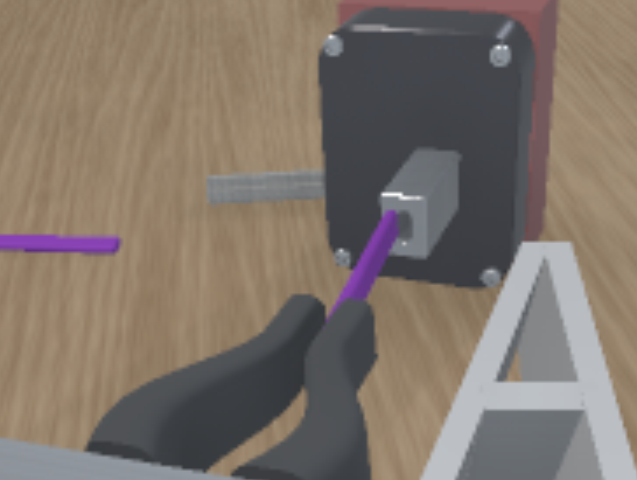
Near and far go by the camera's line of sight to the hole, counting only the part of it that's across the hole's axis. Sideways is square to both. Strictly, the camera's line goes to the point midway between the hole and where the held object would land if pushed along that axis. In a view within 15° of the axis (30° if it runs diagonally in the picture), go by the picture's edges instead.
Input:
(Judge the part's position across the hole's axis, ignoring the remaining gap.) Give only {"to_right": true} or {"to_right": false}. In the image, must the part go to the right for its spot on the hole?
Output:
{"to_right": true}

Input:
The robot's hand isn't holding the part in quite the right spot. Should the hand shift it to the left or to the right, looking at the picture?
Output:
It should shift it to the right.

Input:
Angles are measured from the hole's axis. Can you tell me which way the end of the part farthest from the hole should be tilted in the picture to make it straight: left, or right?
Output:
Left

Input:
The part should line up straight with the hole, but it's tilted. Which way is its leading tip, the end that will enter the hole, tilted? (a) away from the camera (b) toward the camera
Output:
a

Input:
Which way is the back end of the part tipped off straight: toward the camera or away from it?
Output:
The back end is tipped toward the camera.
